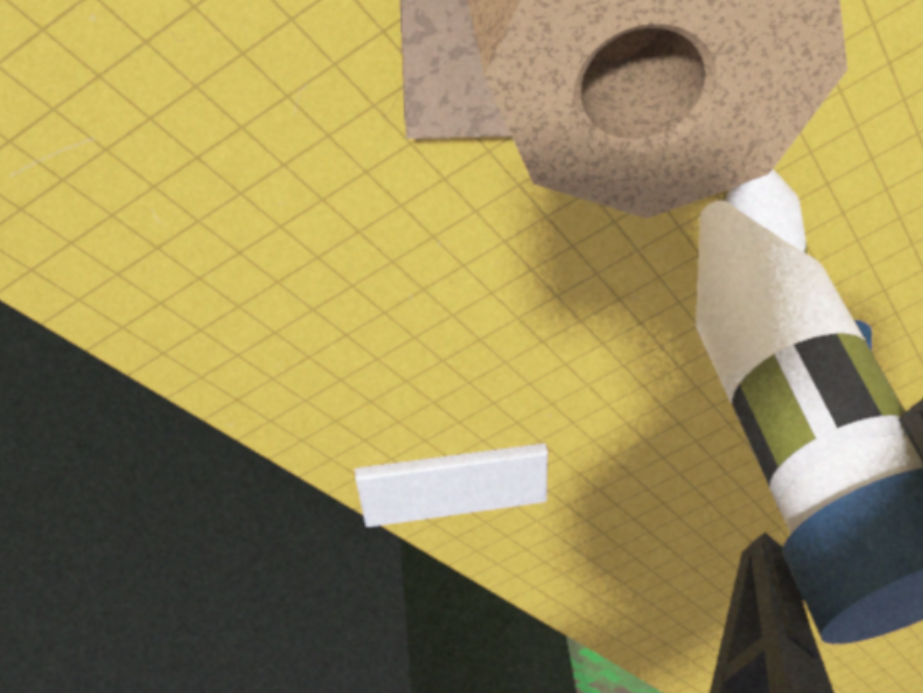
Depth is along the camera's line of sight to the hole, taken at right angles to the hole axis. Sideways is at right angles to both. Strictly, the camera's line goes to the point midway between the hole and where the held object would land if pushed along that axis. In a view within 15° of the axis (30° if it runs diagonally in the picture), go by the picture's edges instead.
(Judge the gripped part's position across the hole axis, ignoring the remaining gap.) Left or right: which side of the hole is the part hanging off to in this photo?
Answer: right
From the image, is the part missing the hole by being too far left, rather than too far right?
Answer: No
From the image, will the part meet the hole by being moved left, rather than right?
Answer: Yes
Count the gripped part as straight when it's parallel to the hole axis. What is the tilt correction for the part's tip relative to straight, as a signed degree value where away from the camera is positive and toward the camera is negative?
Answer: +10°
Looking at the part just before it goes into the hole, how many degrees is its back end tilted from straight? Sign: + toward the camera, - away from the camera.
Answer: -10°
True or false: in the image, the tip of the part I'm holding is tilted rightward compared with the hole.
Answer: False
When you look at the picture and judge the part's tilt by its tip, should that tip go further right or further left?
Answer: The tip should go further right.
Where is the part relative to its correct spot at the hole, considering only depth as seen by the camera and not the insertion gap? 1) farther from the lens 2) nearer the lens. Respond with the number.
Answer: 1
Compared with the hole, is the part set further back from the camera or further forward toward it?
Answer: Further back
